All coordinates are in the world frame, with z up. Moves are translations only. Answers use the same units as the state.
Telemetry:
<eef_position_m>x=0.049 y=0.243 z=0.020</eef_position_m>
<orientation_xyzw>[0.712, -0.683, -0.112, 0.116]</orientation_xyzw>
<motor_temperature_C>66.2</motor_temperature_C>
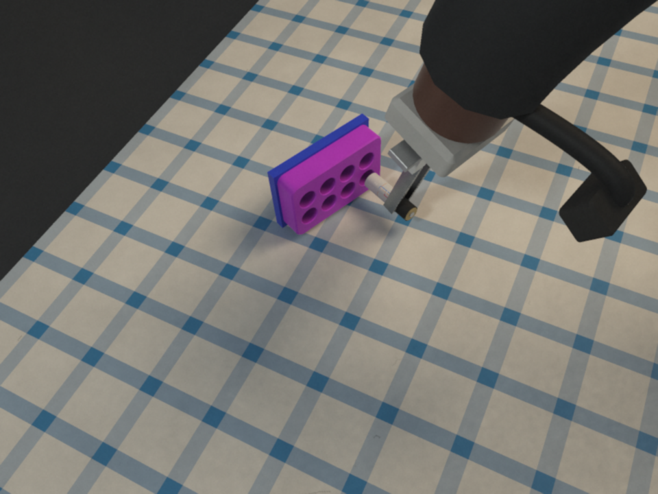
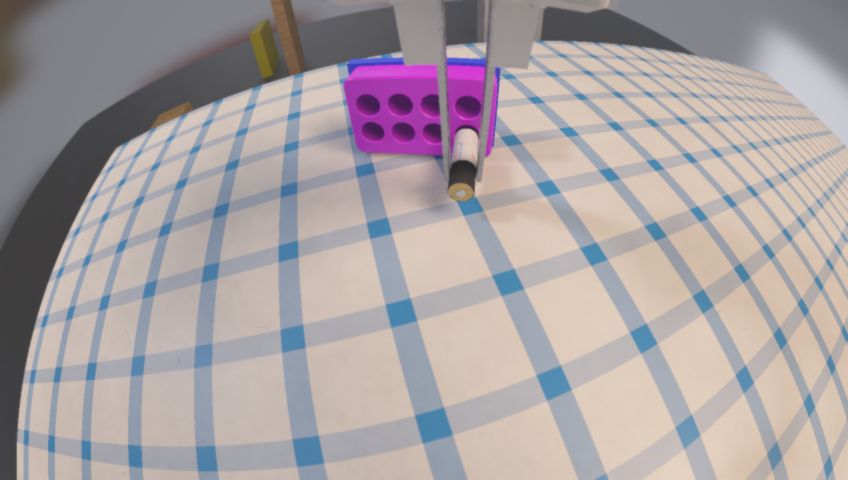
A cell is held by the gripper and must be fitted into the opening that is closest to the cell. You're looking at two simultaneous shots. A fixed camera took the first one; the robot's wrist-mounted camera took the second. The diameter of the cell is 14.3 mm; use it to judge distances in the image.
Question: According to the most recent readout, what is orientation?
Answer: [0.712, -0.683, -0.112, 0.116]
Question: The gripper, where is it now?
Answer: x=0.049 y=0.243 z=0.020
